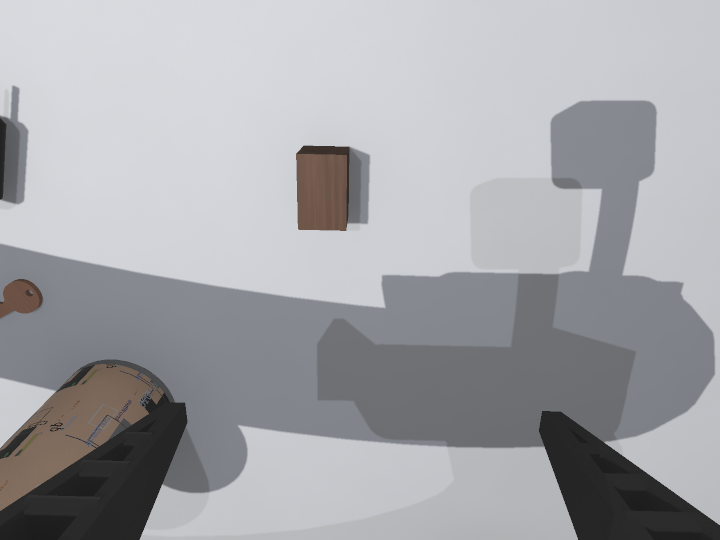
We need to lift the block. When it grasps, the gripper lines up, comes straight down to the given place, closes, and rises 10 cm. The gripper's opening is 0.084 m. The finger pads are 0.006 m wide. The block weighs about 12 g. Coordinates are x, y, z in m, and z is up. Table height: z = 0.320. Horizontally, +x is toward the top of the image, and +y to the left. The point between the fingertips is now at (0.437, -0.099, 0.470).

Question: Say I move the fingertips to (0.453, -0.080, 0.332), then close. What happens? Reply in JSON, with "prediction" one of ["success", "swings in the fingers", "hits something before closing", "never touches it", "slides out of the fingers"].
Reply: {"prediction": "success"}

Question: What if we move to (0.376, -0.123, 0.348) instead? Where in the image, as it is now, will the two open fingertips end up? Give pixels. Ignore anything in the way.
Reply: (329, 364) and (497, 368)

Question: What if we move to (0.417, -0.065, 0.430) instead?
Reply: (130, 386) and (389, 393)
